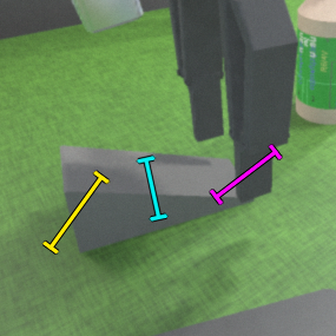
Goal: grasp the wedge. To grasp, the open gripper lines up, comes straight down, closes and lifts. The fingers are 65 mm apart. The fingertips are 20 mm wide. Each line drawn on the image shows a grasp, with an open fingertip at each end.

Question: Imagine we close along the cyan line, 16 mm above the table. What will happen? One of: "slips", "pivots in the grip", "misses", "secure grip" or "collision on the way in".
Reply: secure grip
